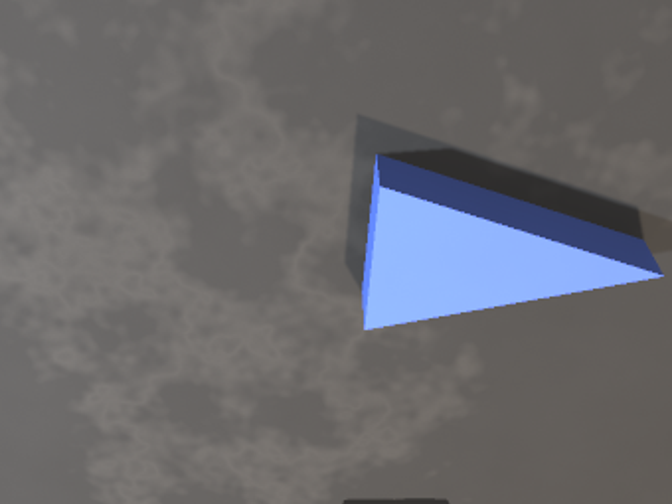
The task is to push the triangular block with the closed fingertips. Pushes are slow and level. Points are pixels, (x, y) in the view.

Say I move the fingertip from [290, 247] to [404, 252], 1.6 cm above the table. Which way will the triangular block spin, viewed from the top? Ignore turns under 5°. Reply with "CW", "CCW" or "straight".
straight
